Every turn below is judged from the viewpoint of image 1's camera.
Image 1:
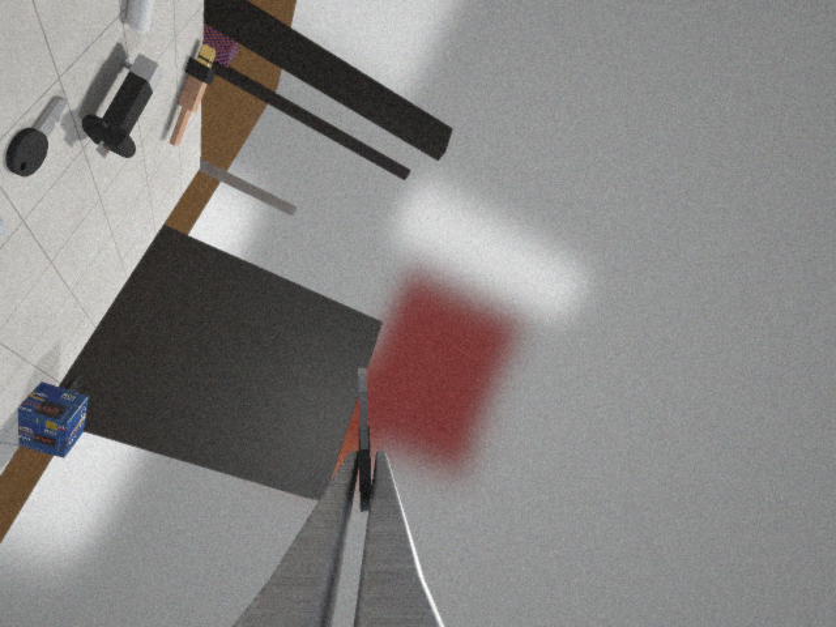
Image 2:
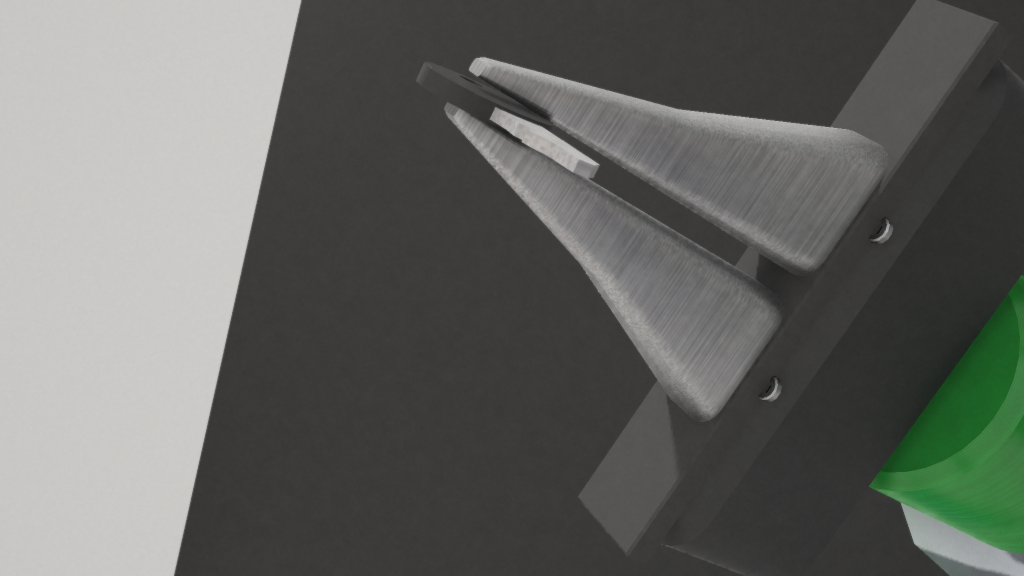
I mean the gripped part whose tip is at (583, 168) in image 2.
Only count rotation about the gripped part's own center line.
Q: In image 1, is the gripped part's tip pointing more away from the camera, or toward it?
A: Toward
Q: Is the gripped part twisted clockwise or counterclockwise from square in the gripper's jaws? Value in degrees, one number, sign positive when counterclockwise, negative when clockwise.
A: +7
